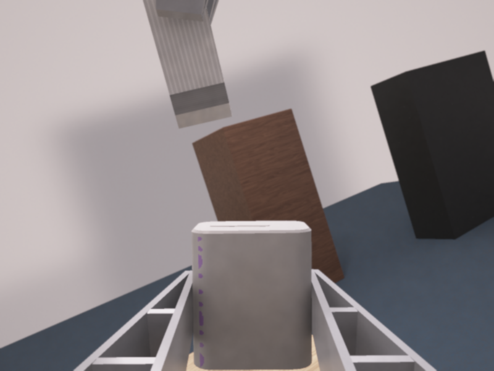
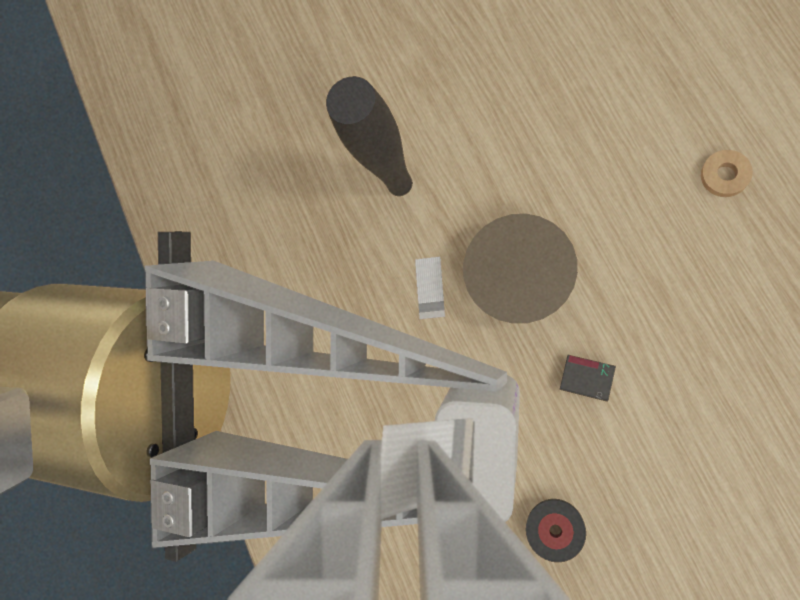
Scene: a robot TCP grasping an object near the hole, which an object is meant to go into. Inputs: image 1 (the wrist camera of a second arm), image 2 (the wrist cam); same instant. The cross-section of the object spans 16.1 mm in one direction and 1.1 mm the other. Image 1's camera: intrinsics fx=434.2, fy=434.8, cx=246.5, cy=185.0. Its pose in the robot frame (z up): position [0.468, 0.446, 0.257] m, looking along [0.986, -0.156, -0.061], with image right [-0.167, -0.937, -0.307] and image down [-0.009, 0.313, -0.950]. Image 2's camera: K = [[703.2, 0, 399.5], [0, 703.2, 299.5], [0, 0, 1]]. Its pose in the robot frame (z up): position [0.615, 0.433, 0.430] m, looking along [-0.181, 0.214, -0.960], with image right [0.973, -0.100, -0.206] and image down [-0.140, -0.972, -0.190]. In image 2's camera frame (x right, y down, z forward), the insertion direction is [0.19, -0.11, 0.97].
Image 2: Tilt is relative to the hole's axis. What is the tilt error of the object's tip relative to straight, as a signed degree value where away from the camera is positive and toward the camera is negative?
+8°
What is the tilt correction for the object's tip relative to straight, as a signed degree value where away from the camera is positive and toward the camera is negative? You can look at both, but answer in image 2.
-8°
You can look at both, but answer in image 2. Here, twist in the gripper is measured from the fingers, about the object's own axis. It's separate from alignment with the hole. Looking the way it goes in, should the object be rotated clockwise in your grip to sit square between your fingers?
No
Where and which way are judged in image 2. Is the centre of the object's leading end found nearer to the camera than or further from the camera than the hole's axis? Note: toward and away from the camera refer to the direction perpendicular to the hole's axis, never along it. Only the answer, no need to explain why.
nearer
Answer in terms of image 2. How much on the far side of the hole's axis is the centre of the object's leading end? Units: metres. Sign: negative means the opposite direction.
-0.0101
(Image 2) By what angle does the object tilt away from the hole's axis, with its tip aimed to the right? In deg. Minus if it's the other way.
20
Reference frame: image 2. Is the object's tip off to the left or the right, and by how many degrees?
The right, 20°
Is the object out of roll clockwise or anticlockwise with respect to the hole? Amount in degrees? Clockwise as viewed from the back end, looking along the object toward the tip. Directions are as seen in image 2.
0°
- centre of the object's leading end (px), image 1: (205, 122)
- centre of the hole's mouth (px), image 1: (239, 226)
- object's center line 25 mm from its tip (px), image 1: (182, 34)
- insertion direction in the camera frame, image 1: [0.01, 1.00, 0.04]
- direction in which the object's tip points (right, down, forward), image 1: [0.22, 0.92, 0.34]
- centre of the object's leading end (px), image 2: (468, 454)
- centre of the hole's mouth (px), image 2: (469, 452)
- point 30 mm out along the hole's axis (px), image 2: (456, 495)
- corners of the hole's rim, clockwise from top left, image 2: (466, 421), (473, 421), (472, 483), (464, 482)
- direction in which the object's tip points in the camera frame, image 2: [0.47, 0.11, 0.87]
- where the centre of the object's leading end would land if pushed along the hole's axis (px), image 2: (479, 417)
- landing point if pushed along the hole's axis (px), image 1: (207, 225)
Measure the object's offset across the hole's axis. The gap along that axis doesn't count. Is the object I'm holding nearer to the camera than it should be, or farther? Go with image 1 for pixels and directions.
It's farther than it should be.
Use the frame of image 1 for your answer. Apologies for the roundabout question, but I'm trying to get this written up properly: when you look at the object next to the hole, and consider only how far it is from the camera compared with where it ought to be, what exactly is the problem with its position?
It's too far from the camera
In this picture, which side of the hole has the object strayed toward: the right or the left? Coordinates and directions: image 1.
It has strayed toward the left.
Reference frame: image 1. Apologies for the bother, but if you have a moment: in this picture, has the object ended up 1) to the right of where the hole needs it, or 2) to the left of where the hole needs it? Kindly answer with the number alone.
2
